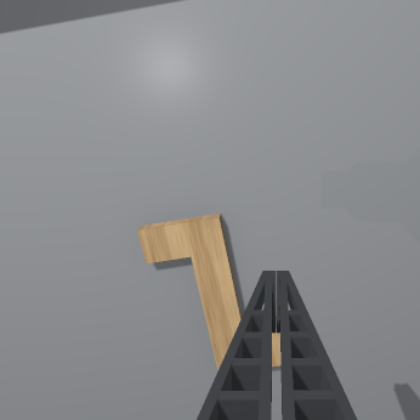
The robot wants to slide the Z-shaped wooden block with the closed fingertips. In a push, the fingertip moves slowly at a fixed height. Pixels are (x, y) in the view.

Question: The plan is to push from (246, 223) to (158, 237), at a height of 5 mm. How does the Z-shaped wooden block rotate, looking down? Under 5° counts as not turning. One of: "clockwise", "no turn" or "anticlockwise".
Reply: anticlockwise
